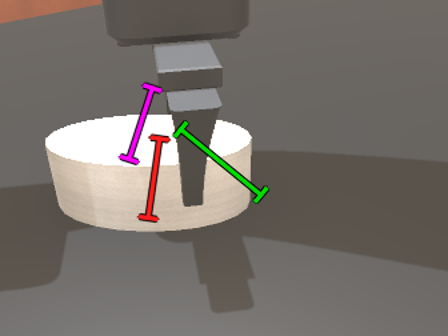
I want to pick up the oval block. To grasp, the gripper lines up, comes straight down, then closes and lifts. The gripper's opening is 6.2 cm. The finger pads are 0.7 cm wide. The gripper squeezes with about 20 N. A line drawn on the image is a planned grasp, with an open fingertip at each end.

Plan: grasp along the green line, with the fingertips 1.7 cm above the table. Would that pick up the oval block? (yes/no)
no
